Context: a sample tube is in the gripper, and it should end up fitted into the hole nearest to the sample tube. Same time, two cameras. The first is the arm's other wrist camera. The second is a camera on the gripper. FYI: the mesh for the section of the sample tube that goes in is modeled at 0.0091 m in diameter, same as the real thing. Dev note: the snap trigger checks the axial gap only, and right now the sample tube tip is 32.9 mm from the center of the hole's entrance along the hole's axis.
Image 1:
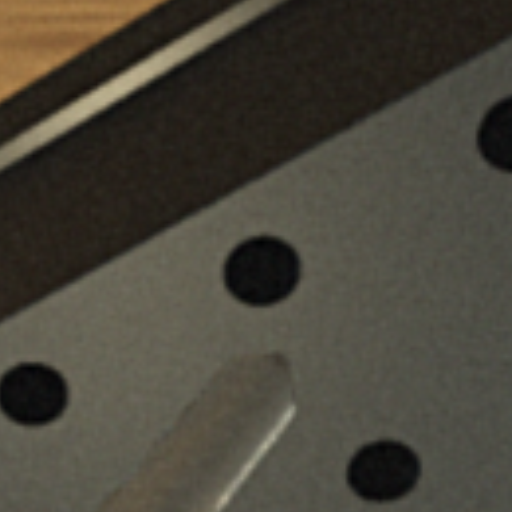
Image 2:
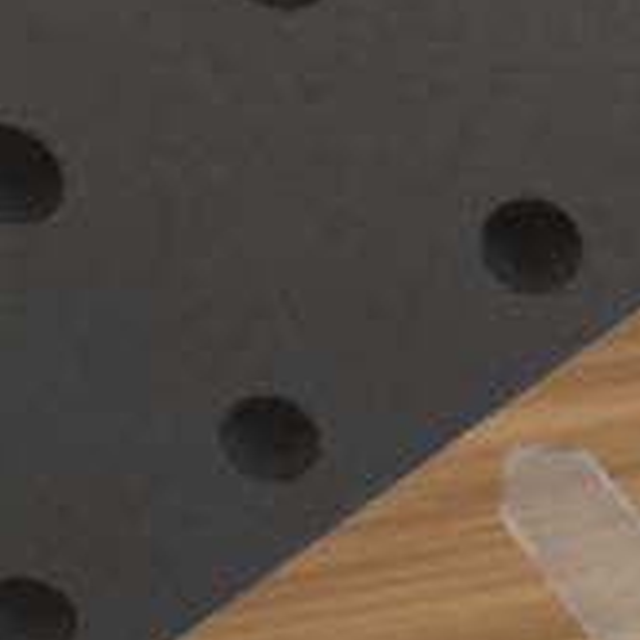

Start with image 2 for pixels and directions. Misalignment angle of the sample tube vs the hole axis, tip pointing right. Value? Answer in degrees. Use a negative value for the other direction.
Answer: -21.9
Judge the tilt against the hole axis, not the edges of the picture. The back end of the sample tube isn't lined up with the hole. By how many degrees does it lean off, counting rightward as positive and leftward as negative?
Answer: +21.9°
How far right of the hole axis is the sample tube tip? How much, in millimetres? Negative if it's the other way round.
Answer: 0.9
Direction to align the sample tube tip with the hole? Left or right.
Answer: left
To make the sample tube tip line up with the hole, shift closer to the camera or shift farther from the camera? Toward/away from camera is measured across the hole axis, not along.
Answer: closer
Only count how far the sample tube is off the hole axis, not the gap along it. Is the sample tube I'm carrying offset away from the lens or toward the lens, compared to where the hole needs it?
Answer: It's offset away from the lens.
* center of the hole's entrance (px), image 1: [262, 271]
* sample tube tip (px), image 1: [280, 362]
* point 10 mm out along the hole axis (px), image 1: [265, 307]
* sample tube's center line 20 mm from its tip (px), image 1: [214, 443]
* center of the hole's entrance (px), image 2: [531, 247]
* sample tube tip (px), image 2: [518, 453]
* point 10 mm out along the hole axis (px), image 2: [526, 290]
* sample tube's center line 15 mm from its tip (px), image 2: [580, 531]
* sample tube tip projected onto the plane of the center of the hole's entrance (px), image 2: [536, 294]
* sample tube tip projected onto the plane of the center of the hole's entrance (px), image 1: [266, 235]
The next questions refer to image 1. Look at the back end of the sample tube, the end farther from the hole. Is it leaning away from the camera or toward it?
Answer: Toward it
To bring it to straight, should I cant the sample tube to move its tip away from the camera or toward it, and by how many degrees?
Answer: Tip toward the camera, 5.3°
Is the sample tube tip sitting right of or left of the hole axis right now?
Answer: right
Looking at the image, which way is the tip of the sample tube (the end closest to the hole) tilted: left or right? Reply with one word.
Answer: right
